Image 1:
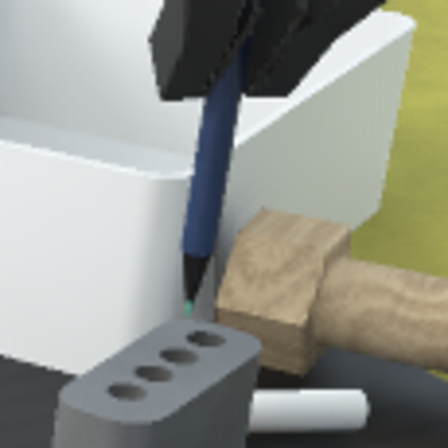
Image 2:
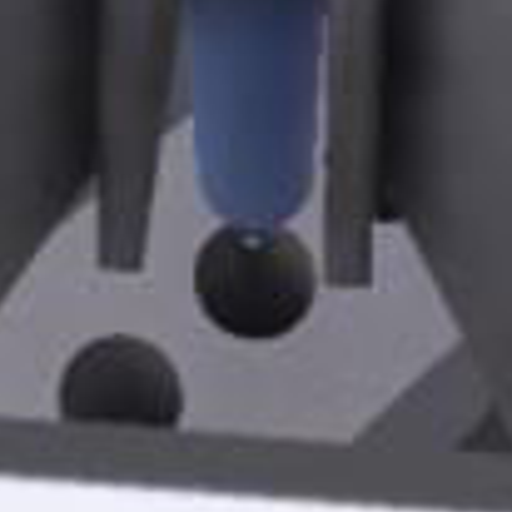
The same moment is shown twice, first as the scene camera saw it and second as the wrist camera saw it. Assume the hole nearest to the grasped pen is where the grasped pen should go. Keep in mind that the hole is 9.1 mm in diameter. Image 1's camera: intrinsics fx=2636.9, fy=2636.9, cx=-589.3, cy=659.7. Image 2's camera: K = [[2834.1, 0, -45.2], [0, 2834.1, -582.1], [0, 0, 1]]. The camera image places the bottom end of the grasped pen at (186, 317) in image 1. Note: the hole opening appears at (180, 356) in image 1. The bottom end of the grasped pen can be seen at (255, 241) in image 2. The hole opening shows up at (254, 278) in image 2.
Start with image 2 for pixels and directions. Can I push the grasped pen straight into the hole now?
Yes. It's lined up and straight, so push it straight in.
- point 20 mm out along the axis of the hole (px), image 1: (193, 274)
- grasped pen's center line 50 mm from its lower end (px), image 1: (221, 104)
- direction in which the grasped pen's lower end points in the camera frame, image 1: [0.00, 0.87, 0.50]
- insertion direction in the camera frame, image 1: [0.00, 0.86, 0.50]
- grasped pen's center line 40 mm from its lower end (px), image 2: (255, 49)
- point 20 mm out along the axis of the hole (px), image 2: (254, 198)
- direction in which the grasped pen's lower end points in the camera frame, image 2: [0.09, 0.52, 0.85]
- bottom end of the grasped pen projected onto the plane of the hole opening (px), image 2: (255, 277)
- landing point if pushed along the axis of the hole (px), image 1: (180, 356)
